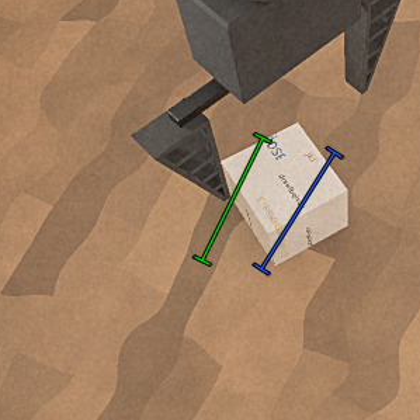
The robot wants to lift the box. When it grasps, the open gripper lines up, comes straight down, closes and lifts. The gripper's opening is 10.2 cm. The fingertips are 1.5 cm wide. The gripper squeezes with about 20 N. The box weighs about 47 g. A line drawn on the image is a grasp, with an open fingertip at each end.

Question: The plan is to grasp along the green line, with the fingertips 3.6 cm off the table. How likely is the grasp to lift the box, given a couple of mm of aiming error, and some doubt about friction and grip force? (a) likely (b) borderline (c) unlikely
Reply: c
